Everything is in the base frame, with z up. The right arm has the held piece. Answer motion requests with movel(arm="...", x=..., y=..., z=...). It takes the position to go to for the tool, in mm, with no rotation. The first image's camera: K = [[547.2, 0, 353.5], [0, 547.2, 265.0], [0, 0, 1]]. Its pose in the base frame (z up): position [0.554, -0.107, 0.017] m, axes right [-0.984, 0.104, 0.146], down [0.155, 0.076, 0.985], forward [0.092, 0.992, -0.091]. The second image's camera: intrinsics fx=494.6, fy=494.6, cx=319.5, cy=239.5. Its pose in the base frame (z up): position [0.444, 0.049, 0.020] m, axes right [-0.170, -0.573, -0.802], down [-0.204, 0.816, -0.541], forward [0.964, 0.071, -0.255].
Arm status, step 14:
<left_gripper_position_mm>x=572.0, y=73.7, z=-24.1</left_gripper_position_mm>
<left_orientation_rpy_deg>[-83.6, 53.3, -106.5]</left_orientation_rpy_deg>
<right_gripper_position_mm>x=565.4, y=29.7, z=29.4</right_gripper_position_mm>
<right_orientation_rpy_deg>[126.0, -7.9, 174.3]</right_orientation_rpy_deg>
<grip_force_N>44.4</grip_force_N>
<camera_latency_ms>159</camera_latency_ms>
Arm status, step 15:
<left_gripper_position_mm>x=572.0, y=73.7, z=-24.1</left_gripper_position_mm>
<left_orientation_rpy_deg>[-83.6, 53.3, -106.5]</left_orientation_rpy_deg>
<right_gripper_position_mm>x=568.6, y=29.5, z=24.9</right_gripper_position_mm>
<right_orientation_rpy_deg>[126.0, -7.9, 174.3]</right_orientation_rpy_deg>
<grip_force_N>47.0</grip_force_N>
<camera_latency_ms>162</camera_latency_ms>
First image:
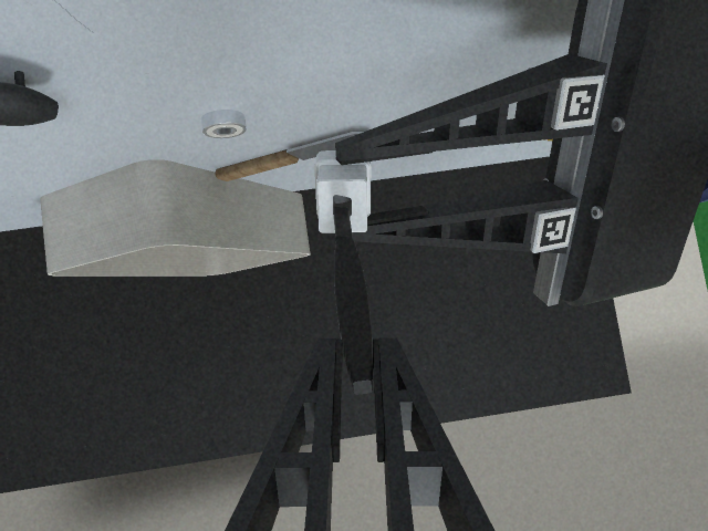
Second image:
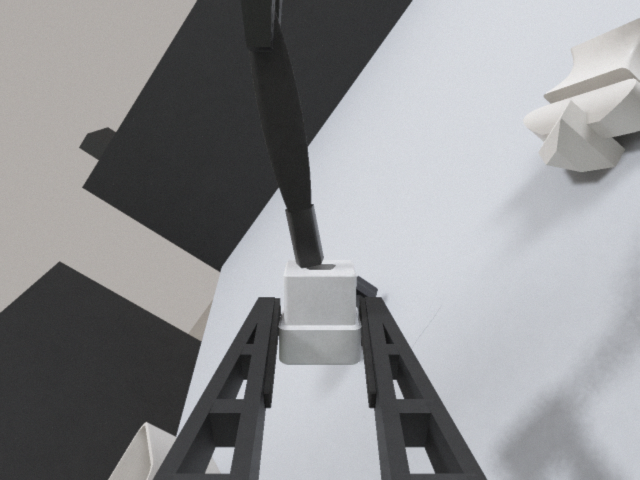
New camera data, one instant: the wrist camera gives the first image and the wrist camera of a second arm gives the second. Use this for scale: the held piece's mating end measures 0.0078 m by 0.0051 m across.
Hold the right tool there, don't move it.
movel(arm="right", x=568.6, y=29.5, z=24.9)
